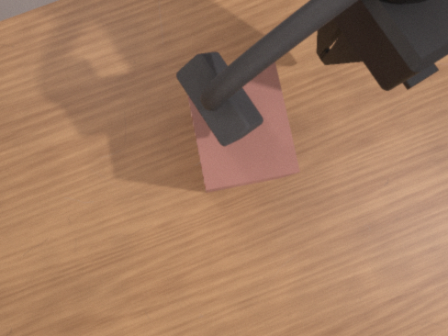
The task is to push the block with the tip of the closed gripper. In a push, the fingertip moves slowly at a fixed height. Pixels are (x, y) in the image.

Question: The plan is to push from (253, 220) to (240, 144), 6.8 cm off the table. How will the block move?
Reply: It slides along with almost no turn.
